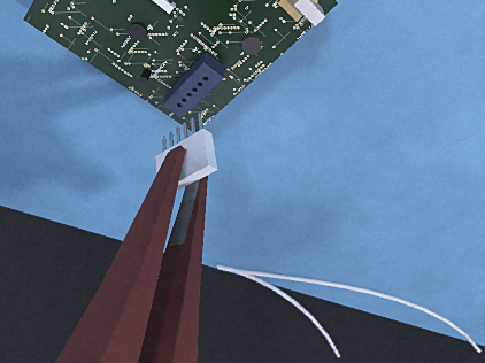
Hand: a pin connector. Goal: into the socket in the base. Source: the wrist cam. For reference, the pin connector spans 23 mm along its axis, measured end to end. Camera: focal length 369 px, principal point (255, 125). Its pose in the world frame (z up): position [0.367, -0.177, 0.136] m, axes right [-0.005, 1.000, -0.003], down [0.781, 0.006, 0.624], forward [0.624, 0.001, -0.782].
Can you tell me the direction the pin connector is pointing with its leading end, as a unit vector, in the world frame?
[-0.28, -0.20, -0.94]
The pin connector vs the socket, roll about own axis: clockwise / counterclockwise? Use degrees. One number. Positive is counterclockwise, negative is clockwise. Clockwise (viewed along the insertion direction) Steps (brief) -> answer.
Across its leading end, its midline runs from (162, 137) to (200, 113)
Matched to the socket, that would run from (166, 138) to (196, 112)
So it's rolled about 11° clockwise
Answer: -11
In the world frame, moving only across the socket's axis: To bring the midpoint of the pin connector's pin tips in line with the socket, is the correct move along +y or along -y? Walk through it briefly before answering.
Move right ≈ 0.8 mm, along [0.30, 0.95, 0.00]
Move to the far side ≈ -1.3 mm, along [0.95, -0.30, 0.00]
y: 0.8 × 0.95 + -1.3 × -0.3 = 1.2 mm
Answer: +y
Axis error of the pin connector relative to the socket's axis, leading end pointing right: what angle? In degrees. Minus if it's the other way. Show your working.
Leading end at (181, 125)
20 mm back along its center line: (186, 174)
If it were straight, that would be at (171, 165)
The difference has a component of 17.5 px right
At about 3.13 px/mm, that's 17.5 / 3.13 = 5.6 mm
Its tail end leans asin(5.6 / 20) = 16° that way, so its leading end points left
Answer: -16
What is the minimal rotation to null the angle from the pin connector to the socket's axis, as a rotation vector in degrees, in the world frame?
[12, -17, 0]
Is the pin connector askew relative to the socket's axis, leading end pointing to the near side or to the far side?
Near side
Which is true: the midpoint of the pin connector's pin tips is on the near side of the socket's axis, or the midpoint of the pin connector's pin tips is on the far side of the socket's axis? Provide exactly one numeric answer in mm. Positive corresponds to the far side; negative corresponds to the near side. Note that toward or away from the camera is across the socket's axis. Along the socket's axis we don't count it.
1.3
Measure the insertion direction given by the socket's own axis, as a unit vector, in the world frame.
[0.00, 0.00, -1.00]
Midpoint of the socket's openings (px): (191, 92)
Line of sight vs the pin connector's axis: 54°
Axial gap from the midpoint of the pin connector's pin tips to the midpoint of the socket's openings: 19.9 mm
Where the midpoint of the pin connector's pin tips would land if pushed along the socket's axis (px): (189, 94)
